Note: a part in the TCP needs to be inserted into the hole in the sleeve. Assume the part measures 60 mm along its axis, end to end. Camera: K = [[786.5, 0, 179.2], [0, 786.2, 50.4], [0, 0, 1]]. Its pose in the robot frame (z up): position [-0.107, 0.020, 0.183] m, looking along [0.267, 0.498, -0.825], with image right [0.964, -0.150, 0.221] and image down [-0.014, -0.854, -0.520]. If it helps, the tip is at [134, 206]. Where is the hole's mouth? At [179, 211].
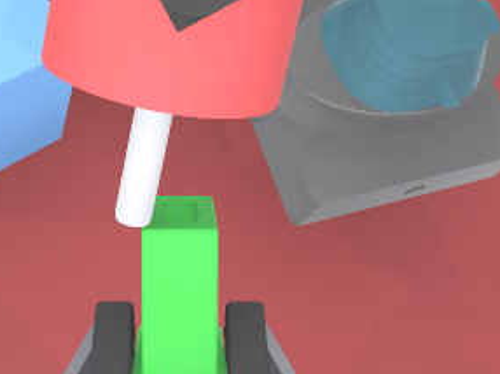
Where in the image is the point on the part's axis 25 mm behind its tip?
[167, 42]
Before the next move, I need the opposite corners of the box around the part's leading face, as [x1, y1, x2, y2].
[115, 187, 152, 227]
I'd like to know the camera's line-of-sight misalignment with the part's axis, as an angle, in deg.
67 deg
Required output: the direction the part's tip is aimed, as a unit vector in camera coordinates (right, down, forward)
[-0.20, 0.96, 0.21]
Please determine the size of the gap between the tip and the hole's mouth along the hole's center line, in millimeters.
1.5 mm
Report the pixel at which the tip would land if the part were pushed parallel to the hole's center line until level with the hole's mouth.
[134, 216]
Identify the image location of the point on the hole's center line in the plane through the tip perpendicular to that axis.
[179, 201]
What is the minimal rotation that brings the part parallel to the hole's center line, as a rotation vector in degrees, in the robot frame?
[-12, -5, 7]
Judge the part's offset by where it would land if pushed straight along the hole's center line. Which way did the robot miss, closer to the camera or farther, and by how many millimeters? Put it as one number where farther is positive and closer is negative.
-2.8 mm
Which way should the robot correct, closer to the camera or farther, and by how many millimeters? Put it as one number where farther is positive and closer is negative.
+2.8 mm
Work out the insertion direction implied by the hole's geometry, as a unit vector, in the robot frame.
[0.00, -0.83, -0.56]
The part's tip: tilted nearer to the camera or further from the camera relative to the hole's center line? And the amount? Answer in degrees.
further, 9 deg
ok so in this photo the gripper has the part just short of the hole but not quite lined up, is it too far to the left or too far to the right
too far to the left
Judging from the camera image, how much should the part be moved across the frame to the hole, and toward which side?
6.7 mm toward the right
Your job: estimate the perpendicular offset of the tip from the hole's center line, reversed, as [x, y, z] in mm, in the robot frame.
[7.1, 0.6, -0.9]
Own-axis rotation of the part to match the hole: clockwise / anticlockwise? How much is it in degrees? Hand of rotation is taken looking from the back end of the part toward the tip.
0 deg
